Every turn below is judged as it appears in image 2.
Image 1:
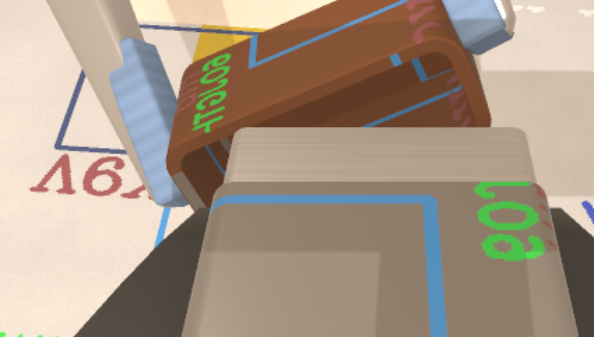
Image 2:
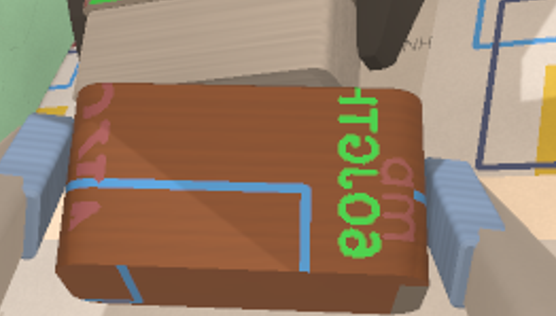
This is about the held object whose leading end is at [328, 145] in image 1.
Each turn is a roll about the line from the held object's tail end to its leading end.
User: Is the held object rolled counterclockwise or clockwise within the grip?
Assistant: counterclockwise
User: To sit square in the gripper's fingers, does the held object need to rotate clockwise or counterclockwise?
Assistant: clockwise
